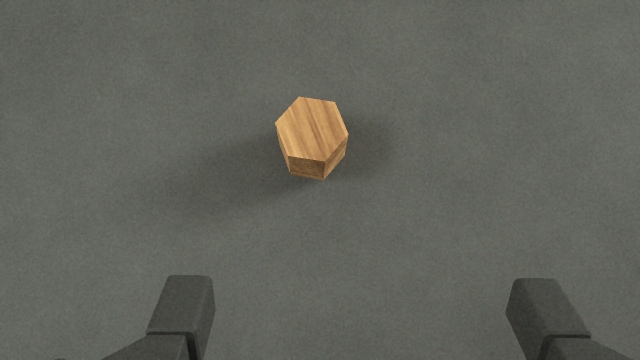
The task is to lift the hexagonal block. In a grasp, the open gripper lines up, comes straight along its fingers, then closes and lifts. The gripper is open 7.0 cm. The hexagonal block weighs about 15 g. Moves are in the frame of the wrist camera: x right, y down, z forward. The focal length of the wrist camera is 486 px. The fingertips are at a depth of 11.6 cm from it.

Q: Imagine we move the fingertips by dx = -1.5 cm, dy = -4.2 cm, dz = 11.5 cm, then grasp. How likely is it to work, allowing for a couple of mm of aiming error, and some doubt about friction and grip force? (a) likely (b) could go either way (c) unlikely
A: b

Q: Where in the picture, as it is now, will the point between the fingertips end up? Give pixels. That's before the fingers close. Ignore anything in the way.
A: (309, 149)

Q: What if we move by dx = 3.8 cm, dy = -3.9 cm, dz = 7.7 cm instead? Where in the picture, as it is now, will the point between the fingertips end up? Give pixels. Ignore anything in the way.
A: (441, 150)

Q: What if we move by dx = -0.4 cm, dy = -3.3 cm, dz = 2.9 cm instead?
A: (340, 161)

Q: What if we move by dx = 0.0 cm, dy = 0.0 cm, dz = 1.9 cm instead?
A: (355, 278)

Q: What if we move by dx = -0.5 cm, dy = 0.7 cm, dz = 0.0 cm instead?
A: (339, 326)
